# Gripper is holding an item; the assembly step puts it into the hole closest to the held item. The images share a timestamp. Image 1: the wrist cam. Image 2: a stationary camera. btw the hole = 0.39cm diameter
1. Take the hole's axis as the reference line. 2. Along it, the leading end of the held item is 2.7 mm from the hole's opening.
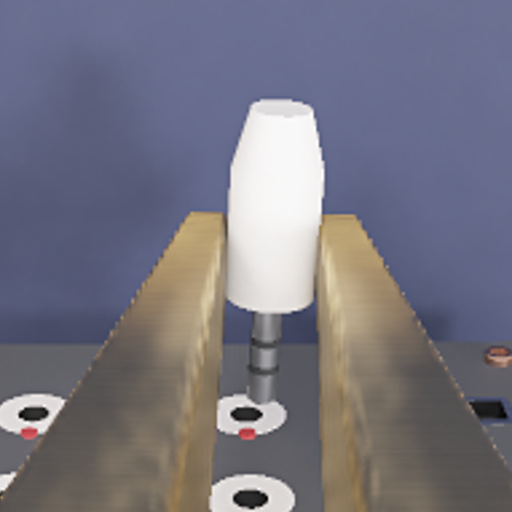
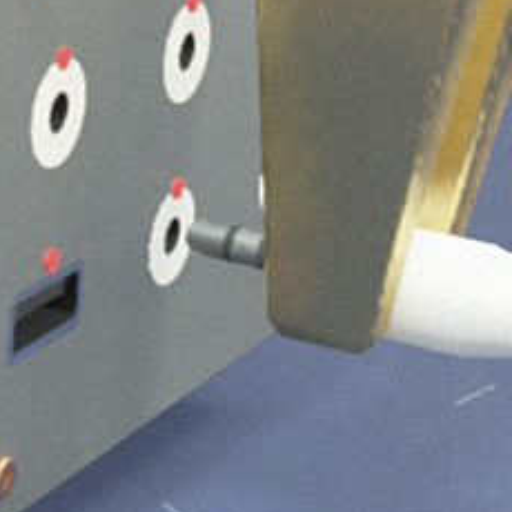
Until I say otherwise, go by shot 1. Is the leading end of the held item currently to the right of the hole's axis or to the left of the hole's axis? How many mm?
Right, 1.7 mm

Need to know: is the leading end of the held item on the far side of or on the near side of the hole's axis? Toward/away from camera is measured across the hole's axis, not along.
Near side

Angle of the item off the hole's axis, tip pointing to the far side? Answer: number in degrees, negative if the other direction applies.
0
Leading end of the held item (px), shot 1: (261, 400)
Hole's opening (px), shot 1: (246, 414)
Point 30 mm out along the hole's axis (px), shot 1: (248, 180)
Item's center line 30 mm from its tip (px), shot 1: (278, 161)
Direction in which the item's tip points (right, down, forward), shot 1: [-0.04, 0.94, 0.35]
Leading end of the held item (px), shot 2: (191, 233)
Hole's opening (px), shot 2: (171, 236)
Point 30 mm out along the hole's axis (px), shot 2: (471, 300)
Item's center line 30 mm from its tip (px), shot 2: (489, 304)
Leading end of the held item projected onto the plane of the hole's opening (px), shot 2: (165, 228)
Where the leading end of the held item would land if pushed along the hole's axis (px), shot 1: (260, 419)
